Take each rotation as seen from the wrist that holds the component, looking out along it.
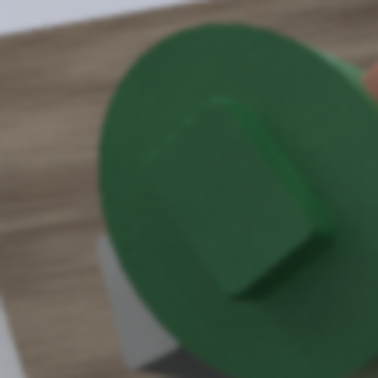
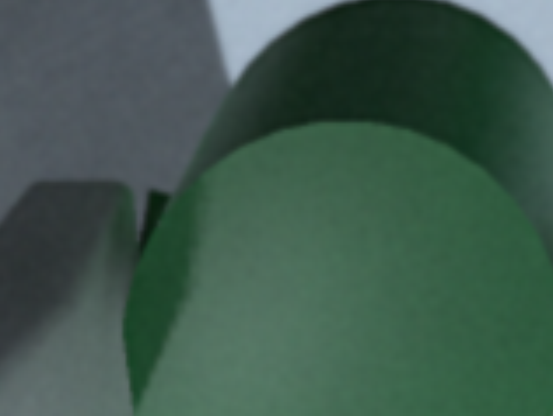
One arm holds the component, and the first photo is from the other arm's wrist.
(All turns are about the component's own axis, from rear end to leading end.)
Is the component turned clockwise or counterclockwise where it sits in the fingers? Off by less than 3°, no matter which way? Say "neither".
Clockwise
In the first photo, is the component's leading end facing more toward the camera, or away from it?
Toward
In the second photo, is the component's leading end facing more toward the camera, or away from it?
Away
